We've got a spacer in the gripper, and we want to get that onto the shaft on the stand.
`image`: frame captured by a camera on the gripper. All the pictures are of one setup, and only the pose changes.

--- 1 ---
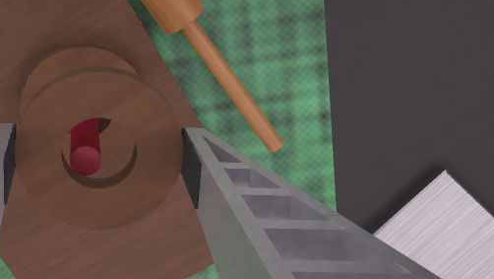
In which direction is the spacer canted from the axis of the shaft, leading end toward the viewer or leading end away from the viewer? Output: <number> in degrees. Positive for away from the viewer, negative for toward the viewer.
0

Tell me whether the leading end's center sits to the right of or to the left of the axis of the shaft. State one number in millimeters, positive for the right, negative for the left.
3.0
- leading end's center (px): [98, 144]
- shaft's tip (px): [85, 161]

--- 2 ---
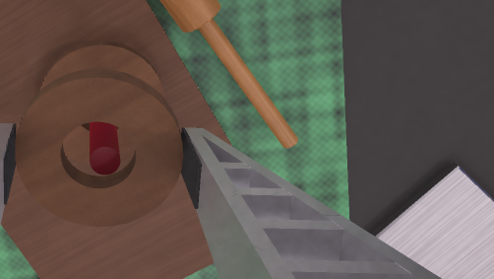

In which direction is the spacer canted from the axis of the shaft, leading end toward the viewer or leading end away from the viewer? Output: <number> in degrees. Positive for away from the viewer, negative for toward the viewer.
-5

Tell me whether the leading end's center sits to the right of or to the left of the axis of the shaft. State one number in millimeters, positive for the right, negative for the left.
-1.2
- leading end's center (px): [99, 144]
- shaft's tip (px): [105, 161]

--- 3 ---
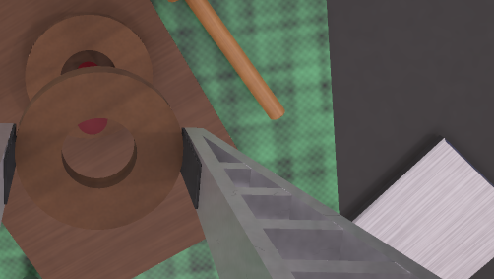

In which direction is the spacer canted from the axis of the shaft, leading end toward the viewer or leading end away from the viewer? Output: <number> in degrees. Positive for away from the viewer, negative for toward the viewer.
-1

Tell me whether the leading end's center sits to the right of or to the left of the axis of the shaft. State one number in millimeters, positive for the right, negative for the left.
0.8
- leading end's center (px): [97, 144]
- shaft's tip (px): [92, 119]

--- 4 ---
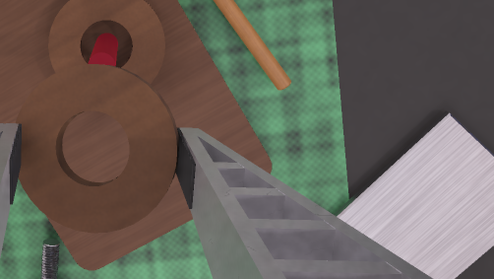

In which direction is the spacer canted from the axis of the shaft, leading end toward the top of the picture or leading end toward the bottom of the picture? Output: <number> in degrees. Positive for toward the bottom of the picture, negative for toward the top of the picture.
10
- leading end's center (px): [97, 145]
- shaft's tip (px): [101, 66]

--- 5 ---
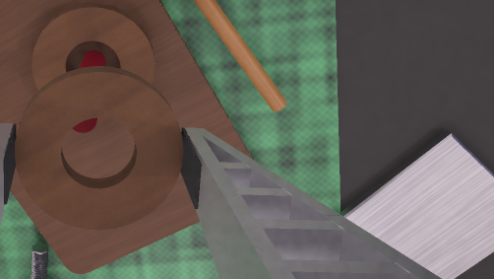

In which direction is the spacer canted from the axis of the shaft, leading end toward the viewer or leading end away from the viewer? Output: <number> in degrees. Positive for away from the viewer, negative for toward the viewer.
6

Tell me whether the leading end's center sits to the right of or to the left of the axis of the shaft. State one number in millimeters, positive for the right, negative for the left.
4.6
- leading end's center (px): [98, 144]
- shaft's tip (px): [82, 119]

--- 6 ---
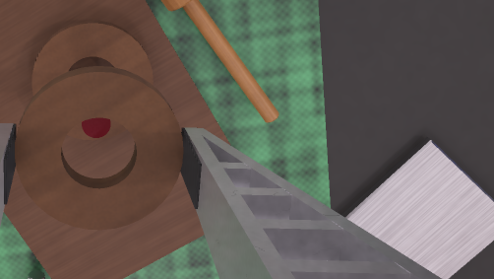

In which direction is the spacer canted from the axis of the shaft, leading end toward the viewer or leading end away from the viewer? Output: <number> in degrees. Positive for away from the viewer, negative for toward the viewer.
0

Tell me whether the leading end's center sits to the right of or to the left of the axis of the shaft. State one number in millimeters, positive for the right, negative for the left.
0.0
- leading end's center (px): [98, 144]
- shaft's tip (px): [96, 124]

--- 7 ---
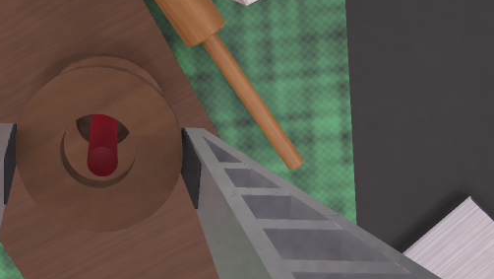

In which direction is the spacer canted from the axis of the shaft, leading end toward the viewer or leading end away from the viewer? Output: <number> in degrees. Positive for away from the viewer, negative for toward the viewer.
3

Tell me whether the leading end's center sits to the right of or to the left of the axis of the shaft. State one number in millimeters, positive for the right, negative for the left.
-0.8
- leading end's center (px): [99, 145]
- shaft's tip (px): [102, 161]

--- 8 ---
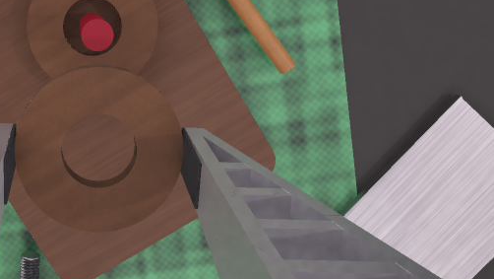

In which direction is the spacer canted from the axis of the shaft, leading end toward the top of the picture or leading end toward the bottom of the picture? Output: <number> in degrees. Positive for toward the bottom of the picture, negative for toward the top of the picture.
0

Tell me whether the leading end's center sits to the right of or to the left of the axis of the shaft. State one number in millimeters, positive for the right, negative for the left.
0.2
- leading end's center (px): [98, 145]
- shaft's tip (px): [97, 35]
